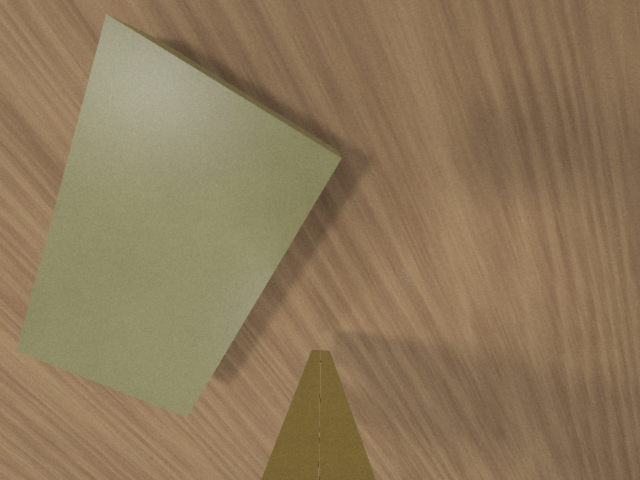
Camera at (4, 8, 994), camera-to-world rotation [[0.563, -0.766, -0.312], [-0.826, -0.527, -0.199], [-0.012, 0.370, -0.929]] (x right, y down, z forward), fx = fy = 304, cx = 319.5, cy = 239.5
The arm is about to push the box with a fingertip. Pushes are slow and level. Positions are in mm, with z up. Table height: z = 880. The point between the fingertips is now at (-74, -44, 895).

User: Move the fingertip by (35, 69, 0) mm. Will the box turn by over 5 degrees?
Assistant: Yes

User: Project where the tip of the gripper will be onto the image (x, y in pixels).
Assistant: (208, 202)
